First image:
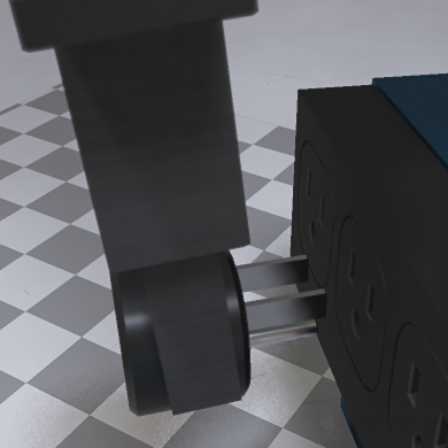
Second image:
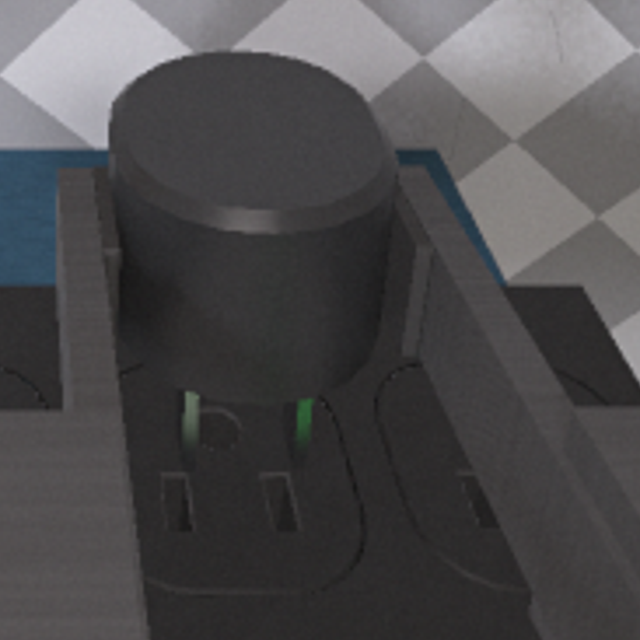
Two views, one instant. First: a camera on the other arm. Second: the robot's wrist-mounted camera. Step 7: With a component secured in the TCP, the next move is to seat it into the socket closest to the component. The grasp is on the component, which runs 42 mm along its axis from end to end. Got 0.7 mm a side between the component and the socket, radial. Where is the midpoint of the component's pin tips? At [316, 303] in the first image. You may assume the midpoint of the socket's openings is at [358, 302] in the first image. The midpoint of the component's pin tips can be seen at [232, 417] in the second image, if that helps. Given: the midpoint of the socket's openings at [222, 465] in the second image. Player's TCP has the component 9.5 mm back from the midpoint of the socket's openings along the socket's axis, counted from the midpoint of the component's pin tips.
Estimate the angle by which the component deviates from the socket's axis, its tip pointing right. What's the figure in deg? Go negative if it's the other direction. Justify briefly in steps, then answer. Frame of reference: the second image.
Tip at [232, 417]
30 mm back along its center line: [243, 217]
If it were straight, that would be at [255, 223]
The difference has a component of 12.8 px left
At about 9.29 px/mm, that's 12.8 / 9.29 = 1.4 mm
Its tail end leans asin(1.4 / 30) = 3° that way, so its tip points right
=> 3

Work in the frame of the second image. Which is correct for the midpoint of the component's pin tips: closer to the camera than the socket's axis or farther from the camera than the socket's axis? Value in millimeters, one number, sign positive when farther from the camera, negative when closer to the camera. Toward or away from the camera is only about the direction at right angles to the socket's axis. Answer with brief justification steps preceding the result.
The second image: tip at [232, 417], socket at [222, 465]
The first image: tip at [316, 303], socket at [358, 302]
Let g be the gap along the axis, d the offset away from the second image's camera, and s the offset to the right in the second image
s ≈ 0.5 mm
In the second image it looks 5.6 mm out along the axis: 0.65 g + 0.76 d = 5.6
In the first image it looks 9.0 mm out along the axis: 0.96 g + 0.23 d + 0.17 s = 9.0
Solving: g = 9.5 mm, d = -0.7 mm
=> -0.7
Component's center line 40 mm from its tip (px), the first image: [130, 335]
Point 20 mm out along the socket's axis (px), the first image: [269, 313]
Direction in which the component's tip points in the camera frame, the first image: [0.97, -0.14, 0.19]
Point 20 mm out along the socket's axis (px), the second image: [236, 349]
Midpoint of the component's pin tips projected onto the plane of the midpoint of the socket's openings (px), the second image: [225, 471]
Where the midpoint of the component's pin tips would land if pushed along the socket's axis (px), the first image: [358, 299]
